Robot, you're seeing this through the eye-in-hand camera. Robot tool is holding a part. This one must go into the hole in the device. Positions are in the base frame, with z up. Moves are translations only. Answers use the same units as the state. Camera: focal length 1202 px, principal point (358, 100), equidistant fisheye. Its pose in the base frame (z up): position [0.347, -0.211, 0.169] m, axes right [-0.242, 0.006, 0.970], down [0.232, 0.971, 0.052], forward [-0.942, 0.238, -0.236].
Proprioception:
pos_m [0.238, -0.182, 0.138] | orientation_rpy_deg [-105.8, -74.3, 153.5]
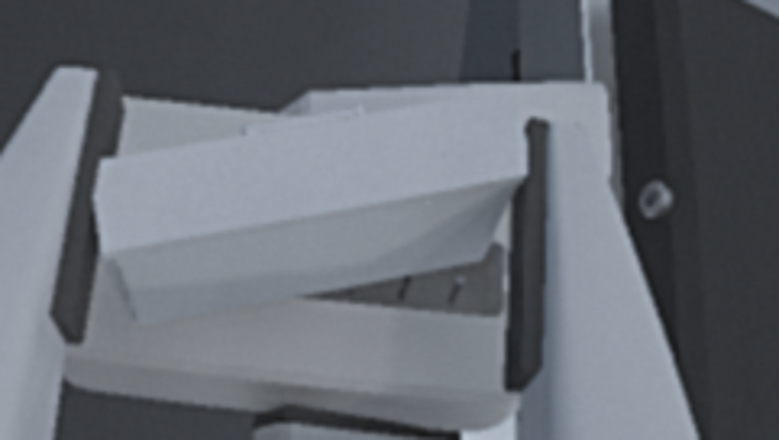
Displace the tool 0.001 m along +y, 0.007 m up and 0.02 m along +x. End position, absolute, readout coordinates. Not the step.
[0.258, -0.181, 0.145]
